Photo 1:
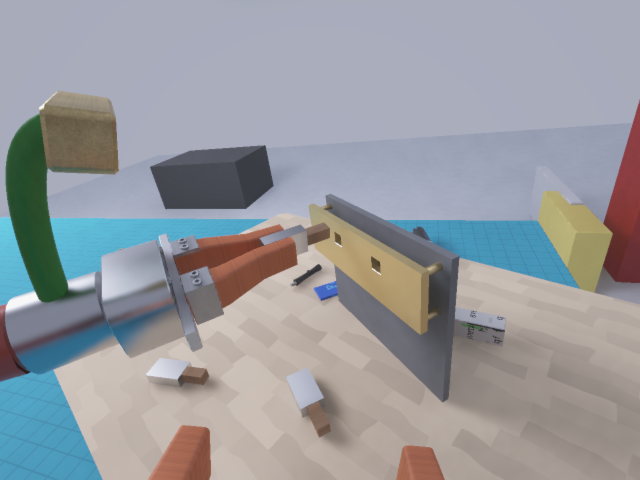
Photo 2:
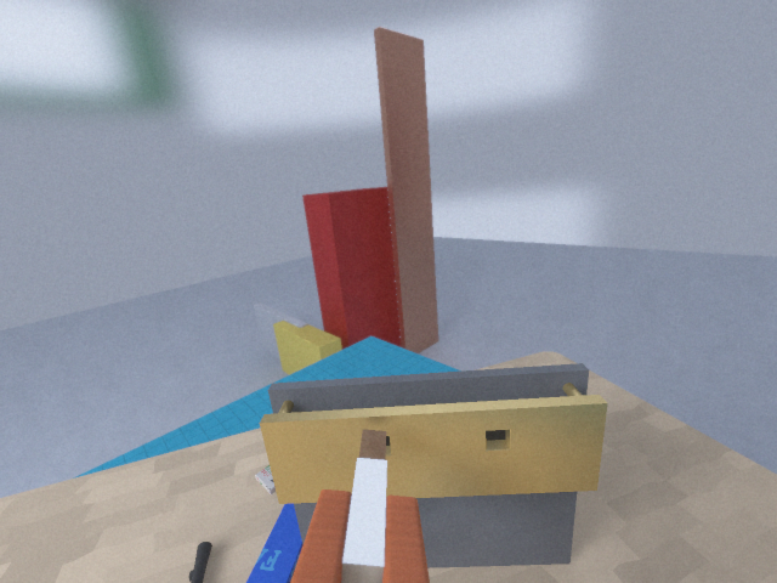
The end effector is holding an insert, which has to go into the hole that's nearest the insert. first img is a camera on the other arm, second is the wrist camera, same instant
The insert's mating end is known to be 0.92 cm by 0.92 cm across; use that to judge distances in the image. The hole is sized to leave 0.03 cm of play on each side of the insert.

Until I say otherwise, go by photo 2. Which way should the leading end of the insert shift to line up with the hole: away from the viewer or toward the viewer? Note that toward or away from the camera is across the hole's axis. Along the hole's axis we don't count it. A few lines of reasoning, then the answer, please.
Photo 2: tip at (373, 439), hole at (378, 446)
Photo 1: tip at (327, 230), hole at (337, 239)
Let g be the gap along the axis, d the offset away from photo 2's camera, and s the offset to the right in photo 2
s ≈ -2.2 mm
In photo 2 it looks -2.4 mm out along the axis: 0.67 g + 0.74 d + 0.01 s = -2.4
In photo 1 it looks -9.5 mm across the axis (down is positive): 0.77 d + 0.64 s = -9.5
Solving: g = 8.1 mm, d = -10.5 mm
Final answer: away

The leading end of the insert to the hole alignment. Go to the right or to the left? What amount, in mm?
2.2 mm right

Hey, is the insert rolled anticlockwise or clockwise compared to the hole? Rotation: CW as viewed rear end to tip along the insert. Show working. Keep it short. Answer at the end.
Across its tip, its midline runs from (362, 438) to (385, 440)
Matched to the hole, that would run from (362, 440) to (384, 438)
So it's rolled about 10° clockwise
Final answer: clockwise

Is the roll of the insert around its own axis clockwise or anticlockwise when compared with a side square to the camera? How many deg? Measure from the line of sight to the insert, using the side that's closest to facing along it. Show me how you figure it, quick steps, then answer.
Across its tip, its midline runs from (362, 438) to (385, 440)
Square to the camera, that would run from (362, 438) to (385, 440)
So it's rolled about 0°
Final answer: 0 degrees
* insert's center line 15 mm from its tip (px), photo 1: (309, 236)
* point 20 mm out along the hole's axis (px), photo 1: (315, 247)
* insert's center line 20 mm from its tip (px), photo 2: (370, 482)
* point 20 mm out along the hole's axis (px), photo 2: (376, 487)
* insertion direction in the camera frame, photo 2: [0.03, -0.30, 0.95]
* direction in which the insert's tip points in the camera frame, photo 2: [0.03, -0.30, 0.95]
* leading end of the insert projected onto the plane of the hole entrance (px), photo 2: (375, 425)
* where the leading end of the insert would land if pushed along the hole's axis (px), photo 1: (336, 226)
